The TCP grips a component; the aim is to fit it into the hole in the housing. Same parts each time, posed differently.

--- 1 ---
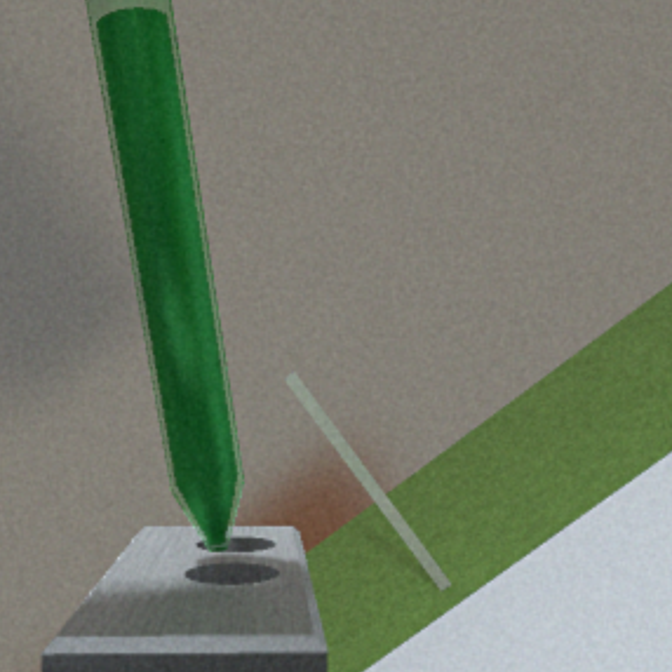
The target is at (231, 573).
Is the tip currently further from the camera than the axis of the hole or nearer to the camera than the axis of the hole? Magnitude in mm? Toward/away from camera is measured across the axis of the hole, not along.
further, 7 mm
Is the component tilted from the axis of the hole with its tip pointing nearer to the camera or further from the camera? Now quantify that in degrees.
further, 2°
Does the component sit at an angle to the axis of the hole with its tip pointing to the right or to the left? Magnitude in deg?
right, 8°
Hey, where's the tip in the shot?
(218, 550)
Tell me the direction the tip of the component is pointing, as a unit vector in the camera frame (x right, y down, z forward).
[0.14, 0.96, 0.24]
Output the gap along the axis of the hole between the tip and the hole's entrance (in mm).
1 mm

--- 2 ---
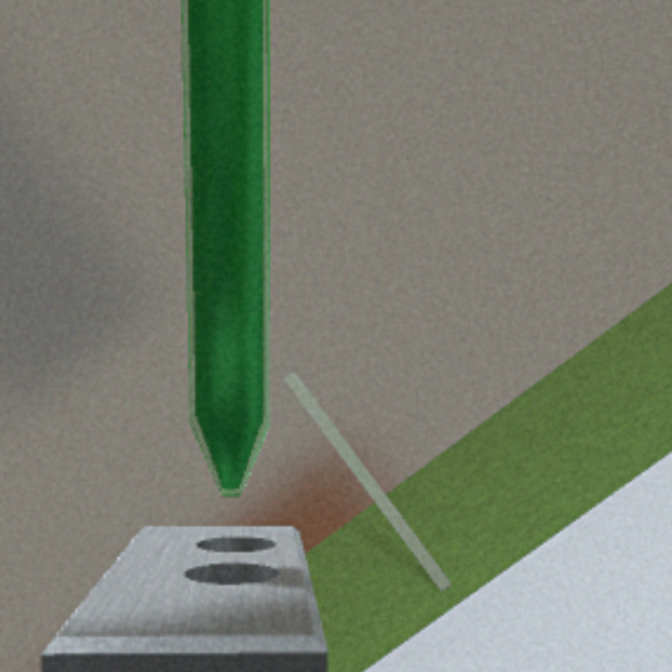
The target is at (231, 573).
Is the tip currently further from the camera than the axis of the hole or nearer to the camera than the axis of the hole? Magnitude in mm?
0 mm
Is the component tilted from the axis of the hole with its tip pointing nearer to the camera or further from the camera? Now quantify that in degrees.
0°
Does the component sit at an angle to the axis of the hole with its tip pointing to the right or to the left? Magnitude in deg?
0°
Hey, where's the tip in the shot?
(230, 495)
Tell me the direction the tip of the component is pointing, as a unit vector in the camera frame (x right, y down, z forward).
[0.00, 0.98, 0.19]
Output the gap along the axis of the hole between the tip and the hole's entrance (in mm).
9 mm
